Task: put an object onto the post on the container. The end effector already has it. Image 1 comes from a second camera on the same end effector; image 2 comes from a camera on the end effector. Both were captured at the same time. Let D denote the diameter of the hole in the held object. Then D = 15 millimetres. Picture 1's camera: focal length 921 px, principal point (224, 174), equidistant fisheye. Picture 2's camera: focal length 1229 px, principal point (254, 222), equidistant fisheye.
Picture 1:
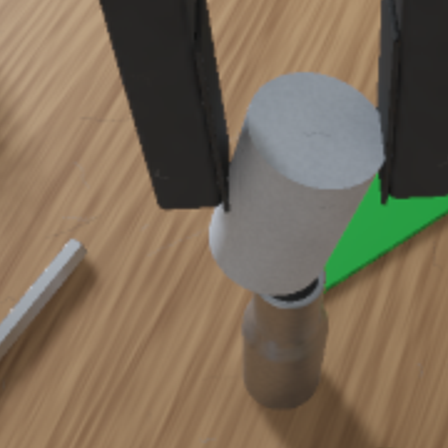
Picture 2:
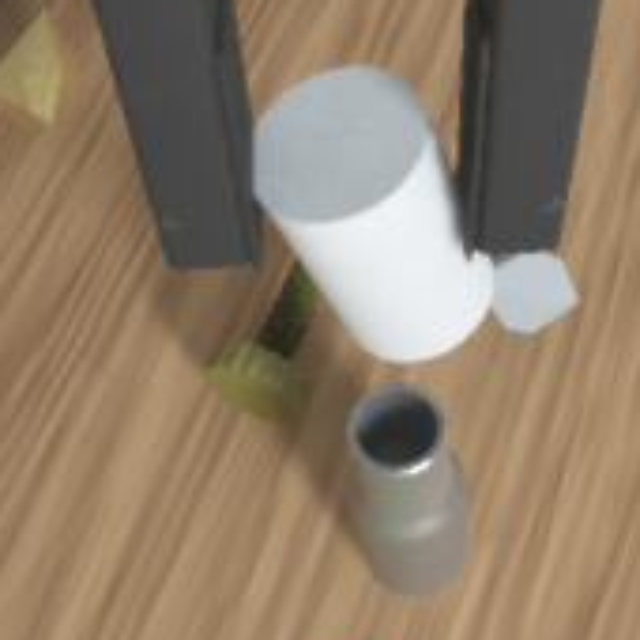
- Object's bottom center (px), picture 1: (268, 242)
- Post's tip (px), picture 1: (289, 275)
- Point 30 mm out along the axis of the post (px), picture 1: (296, 187)
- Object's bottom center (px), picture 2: (415, 289)
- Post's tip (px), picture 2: (396, 427)
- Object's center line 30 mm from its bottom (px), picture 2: (338, 148)
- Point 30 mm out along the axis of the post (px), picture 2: (377, 319)
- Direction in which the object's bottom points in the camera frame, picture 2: [0.37, 0.53, 0.76]
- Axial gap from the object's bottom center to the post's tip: 24.4 mm
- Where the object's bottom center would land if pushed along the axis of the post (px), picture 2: (426, 379)
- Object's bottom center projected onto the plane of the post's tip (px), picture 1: (266, 308)
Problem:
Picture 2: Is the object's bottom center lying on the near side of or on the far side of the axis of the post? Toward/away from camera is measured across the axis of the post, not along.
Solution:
Far side
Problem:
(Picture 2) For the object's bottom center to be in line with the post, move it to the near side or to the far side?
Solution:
Near side
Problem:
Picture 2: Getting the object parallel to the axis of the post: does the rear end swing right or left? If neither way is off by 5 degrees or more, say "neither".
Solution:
Right
